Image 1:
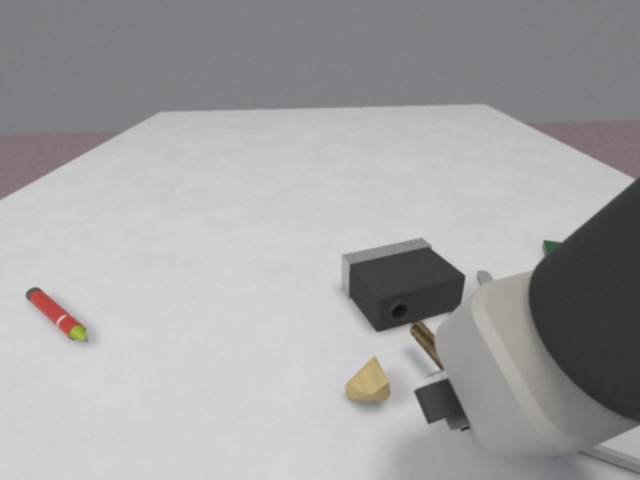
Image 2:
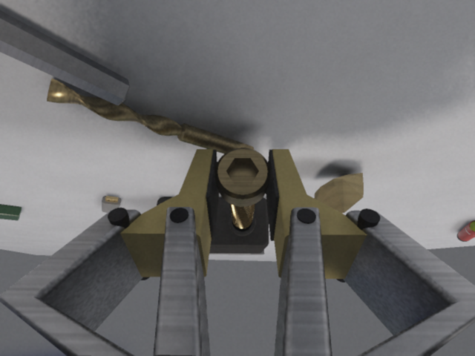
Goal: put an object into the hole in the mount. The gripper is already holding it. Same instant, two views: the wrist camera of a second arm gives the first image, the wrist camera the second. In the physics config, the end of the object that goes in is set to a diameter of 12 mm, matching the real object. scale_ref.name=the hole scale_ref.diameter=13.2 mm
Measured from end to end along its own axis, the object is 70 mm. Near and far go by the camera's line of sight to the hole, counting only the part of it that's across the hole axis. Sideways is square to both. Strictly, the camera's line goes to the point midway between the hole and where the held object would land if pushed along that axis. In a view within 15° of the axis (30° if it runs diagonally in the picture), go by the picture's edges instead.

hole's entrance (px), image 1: (400, 312)
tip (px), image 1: (416, 327)
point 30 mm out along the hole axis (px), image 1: (423, 338)
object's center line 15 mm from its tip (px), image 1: (429, 342)
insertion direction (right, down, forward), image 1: [-0.35, -0.44, 0.83]
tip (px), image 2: (242, 218)
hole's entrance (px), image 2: (242, 221)
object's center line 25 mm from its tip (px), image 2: (242, 207)
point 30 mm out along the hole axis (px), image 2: (242, 211)
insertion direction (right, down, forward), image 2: [0.02, 0.35, 0.94]
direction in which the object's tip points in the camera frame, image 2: [0.02, 0.37, 0.93]
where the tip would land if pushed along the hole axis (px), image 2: (242, 225)
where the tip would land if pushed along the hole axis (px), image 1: (400, 309)
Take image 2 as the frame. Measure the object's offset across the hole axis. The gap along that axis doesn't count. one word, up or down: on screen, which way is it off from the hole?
down
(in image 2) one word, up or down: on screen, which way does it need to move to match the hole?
up
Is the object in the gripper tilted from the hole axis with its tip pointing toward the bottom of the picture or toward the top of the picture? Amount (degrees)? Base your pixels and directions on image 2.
1° down
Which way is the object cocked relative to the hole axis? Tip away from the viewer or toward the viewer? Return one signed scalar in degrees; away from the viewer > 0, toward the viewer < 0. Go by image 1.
-1
